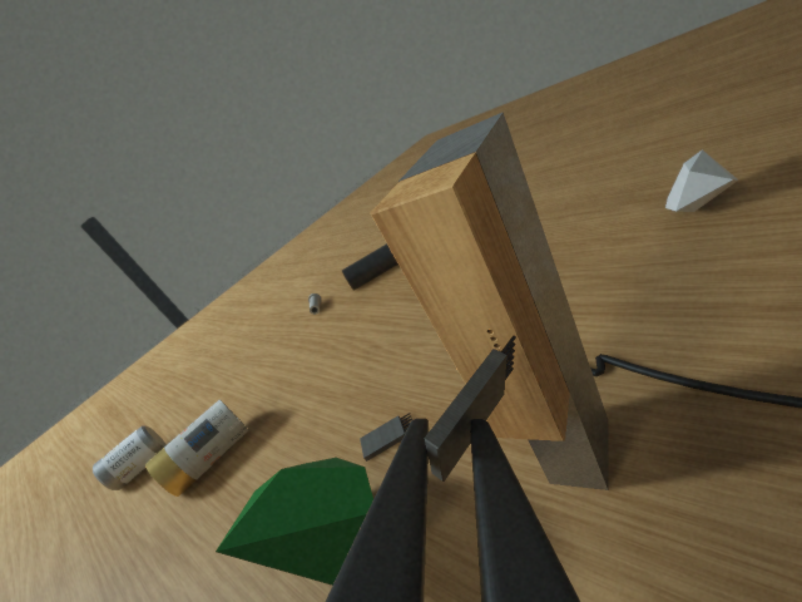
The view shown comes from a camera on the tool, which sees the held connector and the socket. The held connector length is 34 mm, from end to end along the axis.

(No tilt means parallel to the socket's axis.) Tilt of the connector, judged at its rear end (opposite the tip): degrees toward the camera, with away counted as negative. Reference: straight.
-7°

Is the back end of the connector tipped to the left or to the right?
left

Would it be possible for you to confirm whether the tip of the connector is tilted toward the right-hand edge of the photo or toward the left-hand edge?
It is tilted toward the right-hand edge.

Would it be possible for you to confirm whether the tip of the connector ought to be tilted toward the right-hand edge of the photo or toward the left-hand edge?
It ought to be tilted toward the left-hand edge.

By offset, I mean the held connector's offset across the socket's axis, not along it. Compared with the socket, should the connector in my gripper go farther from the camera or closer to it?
It should go farther from the camera.

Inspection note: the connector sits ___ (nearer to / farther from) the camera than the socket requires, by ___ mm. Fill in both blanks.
Nearer to, 2 mm

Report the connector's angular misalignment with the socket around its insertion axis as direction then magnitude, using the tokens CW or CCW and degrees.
CW 23

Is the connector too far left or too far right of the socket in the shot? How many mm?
Right, 4 mm

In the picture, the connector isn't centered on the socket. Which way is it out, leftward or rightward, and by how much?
Rightward, 4 mm
